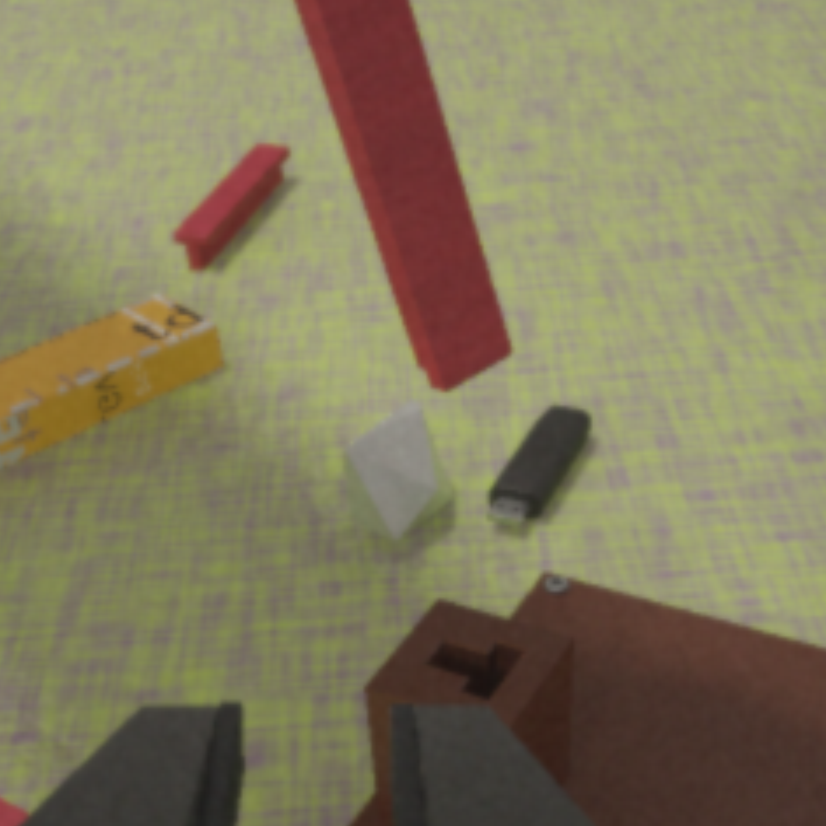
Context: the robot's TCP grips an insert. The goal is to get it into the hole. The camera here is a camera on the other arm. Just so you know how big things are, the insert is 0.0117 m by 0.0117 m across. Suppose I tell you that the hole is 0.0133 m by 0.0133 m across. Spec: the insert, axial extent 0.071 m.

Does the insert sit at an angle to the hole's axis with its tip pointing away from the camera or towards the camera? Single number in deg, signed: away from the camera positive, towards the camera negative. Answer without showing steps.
-8

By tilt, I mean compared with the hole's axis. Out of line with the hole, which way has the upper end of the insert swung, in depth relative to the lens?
Away from the lens

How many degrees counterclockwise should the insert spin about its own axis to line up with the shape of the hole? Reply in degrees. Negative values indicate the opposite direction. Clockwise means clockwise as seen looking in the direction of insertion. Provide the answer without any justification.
26
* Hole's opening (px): [470, 661]
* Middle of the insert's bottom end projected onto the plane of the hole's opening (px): [467, 672]
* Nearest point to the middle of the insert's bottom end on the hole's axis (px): [459, 360]
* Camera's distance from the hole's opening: 22.8 cm
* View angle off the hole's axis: 50°
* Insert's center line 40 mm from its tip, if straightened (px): [444, 54]

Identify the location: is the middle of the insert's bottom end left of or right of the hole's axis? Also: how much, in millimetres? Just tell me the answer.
Left, 0.4 mm
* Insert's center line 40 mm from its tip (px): [356, 59]
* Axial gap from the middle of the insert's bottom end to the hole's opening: 54.1 mm

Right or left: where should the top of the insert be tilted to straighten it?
right
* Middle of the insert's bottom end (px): [456, 369]
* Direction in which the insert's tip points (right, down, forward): [0.31, 0.77, 0.55]

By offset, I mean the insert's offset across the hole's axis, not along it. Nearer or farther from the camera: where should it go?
farther

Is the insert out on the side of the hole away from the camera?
No
